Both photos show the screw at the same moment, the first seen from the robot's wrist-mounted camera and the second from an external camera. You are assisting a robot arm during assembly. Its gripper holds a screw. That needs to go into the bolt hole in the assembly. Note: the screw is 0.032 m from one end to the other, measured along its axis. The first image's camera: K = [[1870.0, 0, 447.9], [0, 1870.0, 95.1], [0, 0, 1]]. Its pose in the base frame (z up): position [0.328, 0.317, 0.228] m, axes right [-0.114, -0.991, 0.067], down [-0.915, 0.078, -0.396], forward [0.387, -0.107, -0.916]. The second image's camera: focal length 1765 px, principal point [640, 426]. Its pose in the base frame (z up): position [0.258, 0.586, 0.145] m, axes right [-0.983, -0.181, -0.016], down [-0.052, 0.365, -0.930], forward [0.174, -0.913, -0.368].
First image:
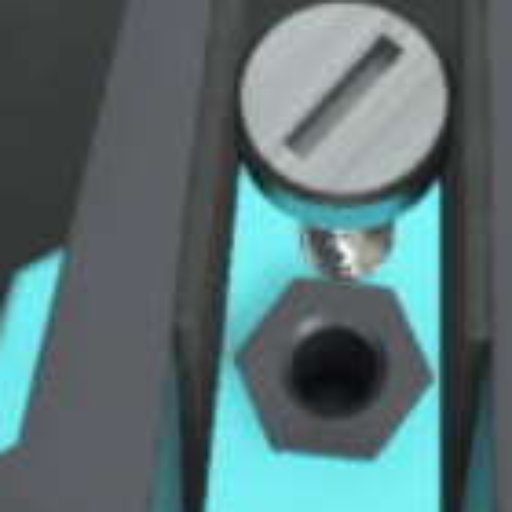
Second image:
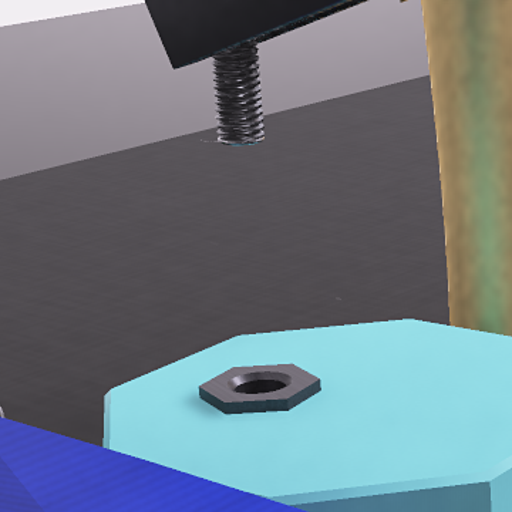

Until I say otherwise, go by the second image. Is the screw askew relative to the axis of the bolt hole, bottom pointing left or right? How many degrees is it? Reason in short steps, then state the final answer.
Bottom at [241, 140]
10 mm back along its center line: [236, 80]
If it were straight, that would be at [235, 80]
The difference has a component of 1.2 px right
At about 6.17 px/mm, that's 1.2 / 6.17 = 0.2 mm
Its back end leans asin(0.2 / 10) = 1° that way, so its bottom points left
Answer: Left, 1 deg
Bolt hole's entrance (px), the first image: [333, 365]
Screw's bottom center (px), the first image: [346, 238]
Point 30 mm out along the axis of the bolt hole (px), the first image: [337, 276]
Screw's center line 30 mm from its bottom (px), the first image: [344, 108]
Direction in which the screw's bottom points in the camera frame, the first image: [-0.04, 0.36, 0.93]
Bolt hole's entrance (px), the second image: [259, 382]
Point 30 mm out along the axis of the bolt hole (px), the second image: [242, 217]
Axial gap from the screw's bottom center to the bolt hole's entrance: 43.2 mm
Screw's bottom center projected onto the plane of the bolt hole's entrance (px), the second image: [265, 381]
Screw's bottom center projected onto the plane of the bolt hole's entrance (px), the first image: [339, 373]
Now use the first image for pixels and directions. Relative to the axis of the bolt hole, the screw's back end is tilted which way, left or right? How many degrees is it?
Left, 1 deg
